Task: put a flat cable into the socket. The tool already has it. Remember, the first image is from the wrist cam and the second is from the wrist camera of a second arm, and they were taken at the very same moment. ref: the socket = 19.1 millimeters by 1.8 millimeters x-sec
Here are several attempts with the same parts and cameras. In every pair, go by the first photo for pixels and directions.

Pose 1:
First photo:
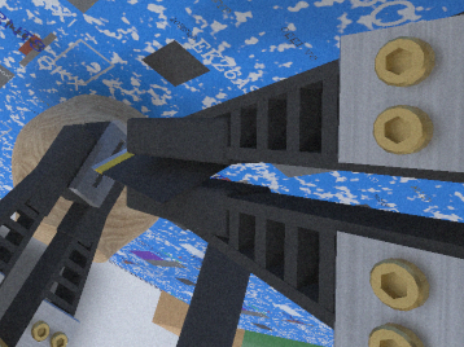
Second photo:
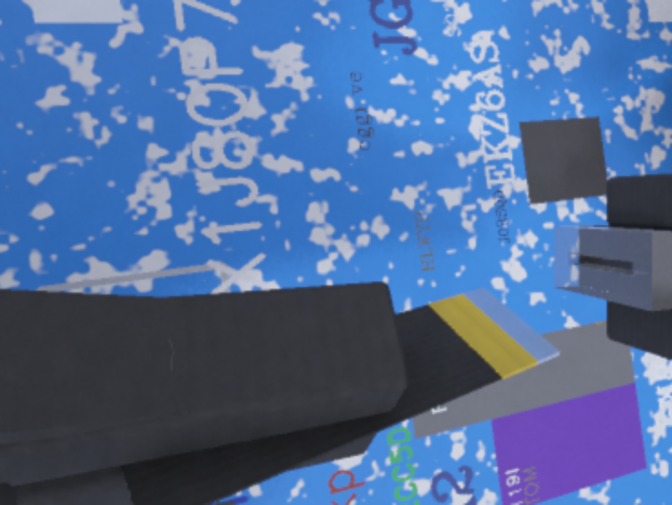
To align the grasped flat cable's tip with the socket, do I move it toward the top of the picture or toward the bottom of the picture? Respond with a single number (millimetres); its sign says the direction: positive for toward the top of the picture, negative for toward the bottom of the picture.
-3
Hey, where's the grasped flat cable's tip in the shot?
[117, 154]
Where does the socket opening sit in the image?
[109, 163]

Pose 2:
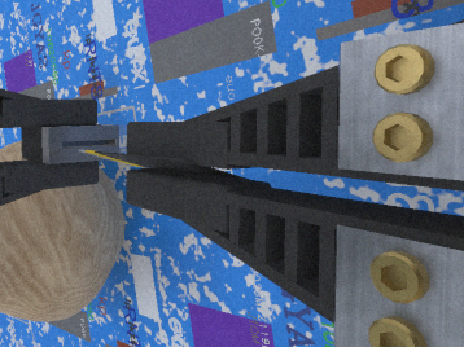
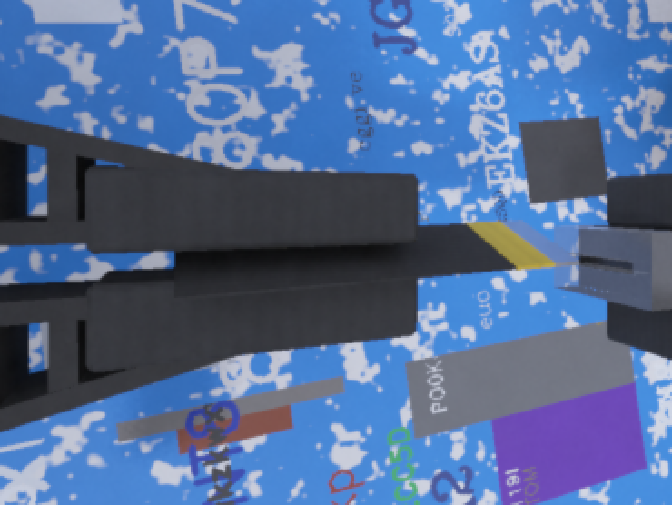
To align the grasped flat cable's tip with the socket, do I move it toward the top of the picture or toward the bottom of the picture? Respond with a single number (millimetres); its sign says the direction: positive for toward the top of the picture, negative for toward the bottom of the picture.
4
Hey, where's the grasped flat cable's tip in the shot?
[105, 157]
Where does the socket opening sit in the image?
[90, 143]

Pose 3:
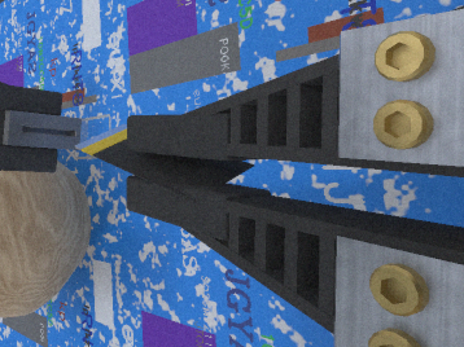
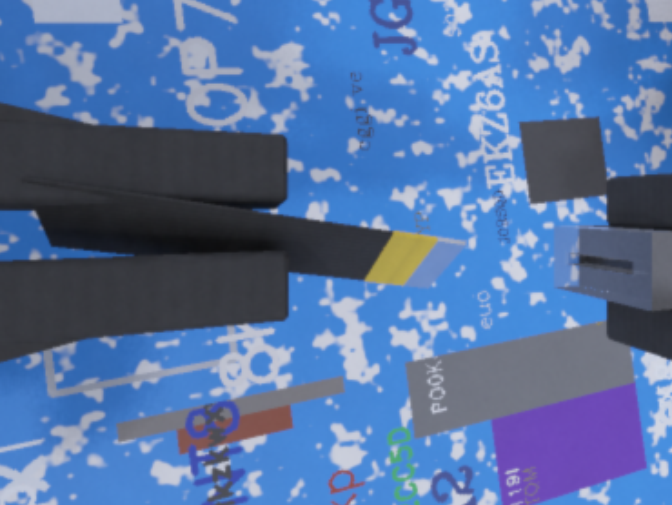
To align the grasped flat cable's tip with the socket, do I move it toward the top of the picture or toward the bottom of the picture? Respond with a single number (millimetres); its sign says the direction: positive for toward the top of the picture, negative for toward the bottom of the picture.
0
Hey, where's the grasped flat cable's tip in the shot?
[100, 135]
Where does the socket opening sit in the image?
[50, 131]

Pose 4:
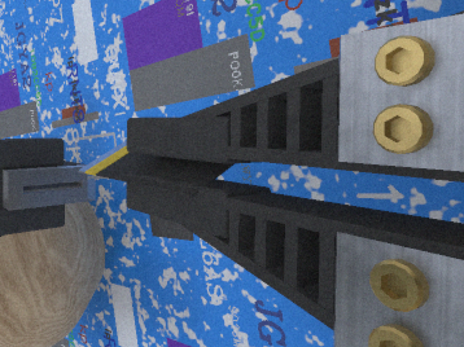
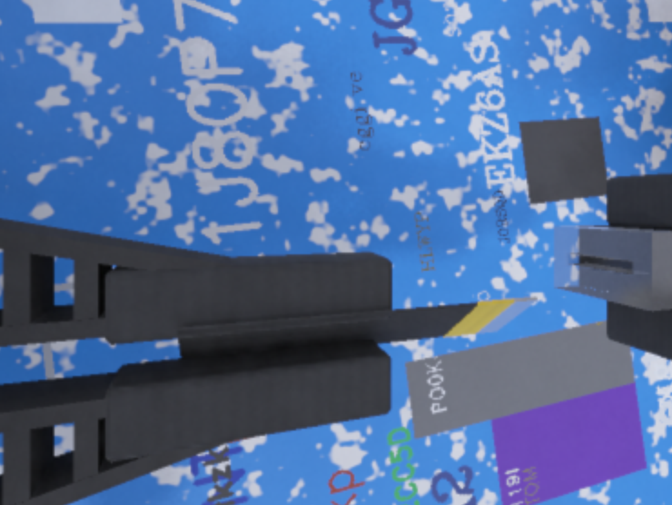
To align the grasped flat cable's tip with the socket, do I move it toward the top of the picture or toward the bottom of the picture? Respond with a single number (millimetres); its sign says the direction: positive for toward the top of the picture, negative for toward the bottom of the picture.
-12
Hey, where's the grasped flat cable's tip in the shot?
[102, 156]
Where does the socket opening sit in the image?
[54, 187]
